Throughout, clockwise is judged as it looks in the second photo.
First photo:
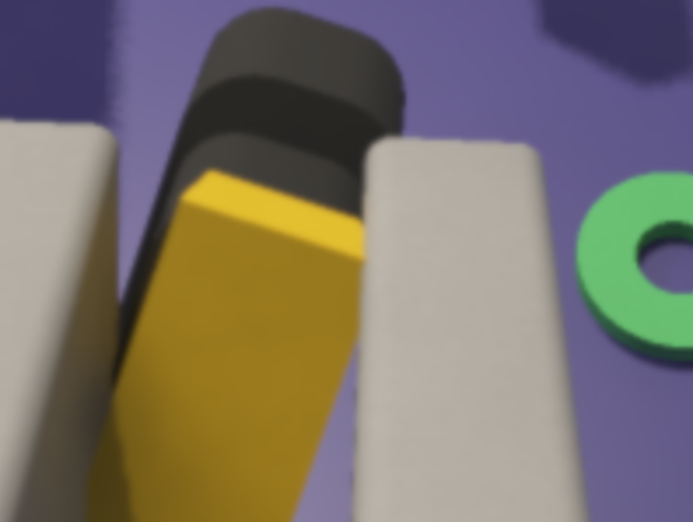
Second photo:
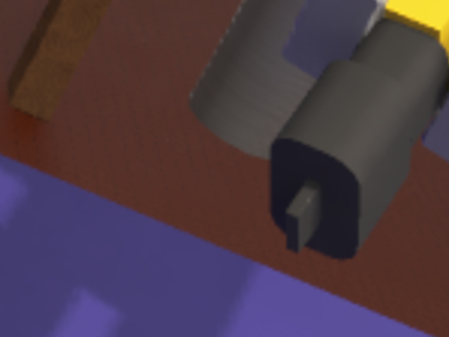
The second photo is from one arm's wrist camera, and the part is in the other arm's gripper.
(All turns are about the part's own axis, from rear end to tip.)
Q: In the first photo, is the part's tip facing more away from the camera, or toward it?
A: away
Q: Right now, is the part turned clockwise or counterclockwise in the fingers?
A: counterclockwise
